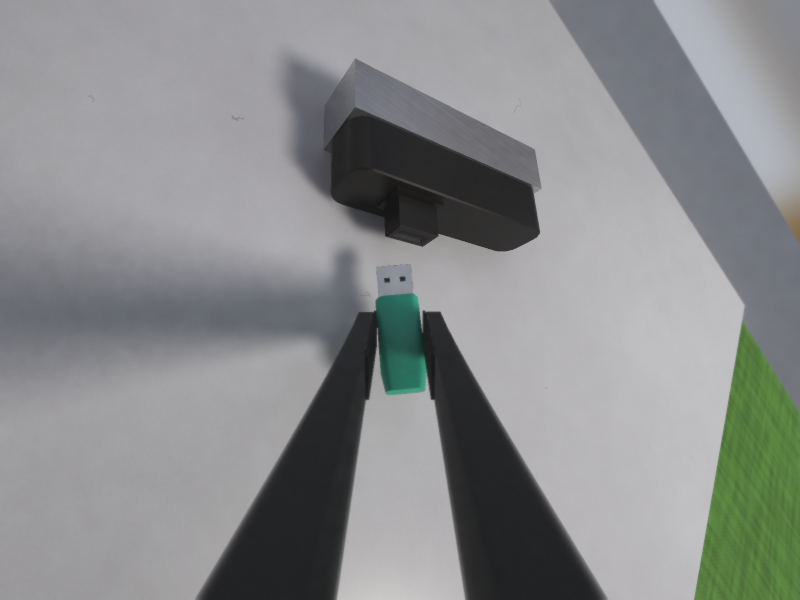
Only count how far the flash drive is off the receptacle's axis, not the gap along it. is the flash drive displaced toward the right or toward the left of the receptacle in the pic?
toward the left

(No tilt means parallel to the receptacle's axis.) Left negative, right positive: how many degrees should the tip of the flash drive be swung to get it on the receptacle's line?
3.3°

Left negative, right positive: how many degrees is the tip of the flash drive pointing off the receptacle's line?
-3.3°

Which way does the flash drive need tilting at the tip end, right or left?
Right

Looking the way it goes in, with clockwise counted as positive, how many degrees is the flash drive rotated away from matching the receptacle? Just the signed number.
-33.8

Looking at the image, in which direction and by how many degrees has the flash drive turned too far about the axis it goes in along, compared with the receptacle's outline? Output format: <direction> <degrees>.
counterclockwise 33.8

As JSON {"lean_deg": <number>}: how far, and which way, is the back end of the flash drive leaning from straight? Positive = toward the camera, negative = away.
{"lean_deg": 4.6}

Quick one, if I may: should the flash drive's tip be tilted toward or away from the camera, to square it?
Toward

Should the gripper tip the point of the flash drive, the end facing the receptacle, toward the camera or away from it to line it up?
Toward the camera

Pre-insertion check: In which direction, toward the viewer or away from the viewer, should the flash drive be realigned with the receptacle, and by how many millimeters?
Away from the viewer, 6 mm

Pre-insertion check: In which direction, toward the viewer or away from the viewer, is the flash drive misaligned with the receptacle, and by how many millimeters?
Toward the viewer, 6 mm

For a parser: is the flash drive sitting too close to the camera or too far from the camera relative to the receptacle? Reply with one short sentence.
It is too close to the camera.
